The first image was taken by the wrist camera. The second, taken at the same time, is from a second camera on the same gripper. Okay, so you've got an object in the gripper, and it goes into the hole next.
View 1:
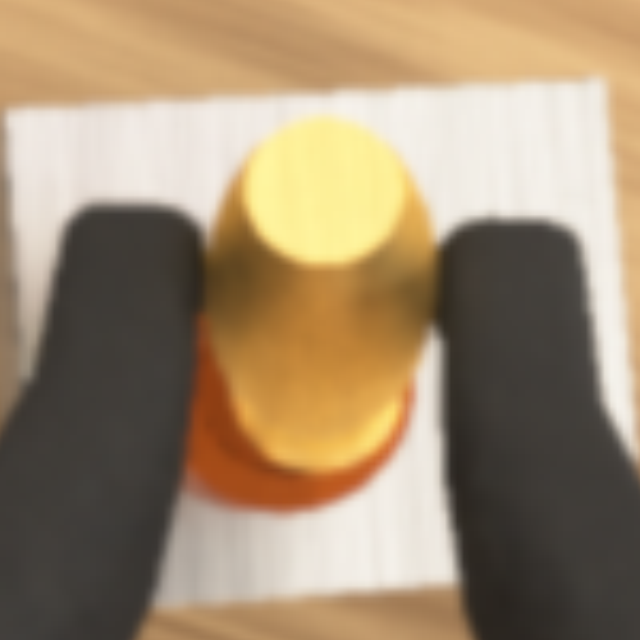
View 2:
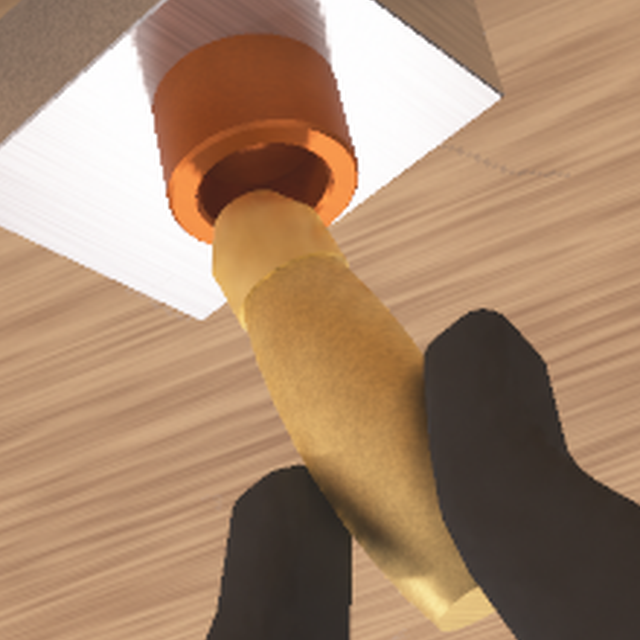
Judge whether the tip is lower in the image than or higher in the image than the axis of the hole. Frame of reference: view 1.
Lower

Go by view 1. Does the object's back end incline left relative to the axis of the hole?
Yes

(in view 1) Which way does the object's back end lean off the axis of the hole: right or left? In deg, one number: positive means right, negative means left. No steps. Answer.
-11

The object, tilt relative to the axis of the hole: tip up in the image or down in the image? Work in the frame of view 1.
Down

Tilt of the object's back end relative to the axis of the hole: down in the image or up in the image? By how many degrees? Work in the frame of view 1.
13° up

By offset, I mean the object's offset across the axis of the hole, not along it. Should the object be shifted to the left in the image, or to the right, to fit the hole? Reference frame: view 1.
It should be shifted to the left.

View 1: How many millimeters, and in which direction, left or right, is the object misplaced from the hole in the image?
1.3 mm, right
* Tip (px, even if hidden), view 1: [316, 401]
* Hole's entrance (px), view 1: [287, 377]
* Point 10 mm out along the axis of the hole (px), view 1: [319, 371]
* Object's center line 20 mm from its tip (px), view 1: [320, 308]
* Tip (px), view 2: [247, 216]
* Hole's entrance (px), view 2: [265, 191]
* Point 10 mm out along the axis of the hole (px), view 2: [285, 281]
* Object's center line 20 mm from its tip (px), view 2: [356, 395]
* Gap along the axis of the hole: 2.8 mm
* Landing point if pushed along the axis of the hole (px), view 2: [242, 191]
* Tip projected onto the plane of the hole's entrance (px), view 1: [307, 402]
